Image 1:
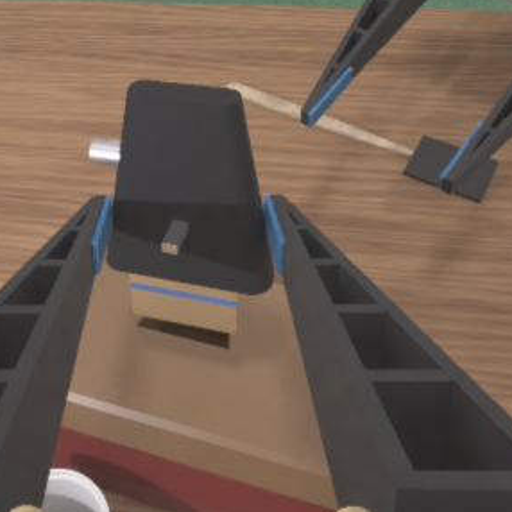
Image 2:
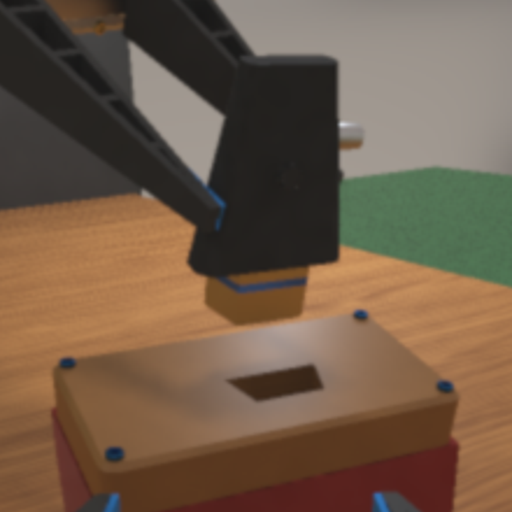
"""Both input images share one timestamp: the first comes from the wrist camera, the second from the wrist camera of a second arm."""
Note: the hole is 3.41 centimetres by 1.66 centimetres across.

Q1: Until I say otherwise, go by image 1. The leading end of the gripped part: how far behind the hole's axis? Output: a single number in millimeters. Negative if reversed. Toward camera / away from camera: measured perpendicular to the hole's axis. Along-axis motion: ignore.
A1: -12.4
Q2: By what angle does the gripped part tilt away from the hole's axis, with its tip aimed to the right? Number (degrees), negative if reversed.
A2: 1
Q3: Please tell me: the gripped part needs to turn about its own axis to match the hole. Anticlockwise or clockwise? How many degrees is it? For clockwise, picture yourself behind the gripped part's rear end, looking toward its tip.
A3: clockwise, 2°
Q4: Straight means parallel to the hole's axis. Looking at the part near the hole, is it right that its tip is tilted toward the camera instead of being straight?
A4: Yes
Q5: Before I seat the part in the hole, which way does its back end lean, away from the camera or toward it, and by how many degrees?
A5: Away from the camera, by 4 degrees.
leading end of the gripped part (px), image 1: [190, 306]
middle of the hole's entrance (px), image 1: [189, 319]
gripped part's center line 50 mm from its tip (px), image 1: [186, 177]
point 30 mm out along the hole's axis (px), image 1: [188, 260]
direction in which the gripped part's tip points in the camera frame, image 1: [0.03, 0.80, 0.59]
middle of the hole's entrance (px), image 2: [280, 383]
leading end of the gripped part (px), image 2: [258, 311]
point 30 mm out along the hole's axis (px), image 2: [287, 300]
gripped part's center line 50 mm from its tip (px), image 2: [277, 156]
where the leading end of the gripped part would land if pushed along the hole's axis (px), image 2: [255, 369]
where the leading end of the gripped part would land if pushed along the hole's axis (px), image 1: [190, 348]
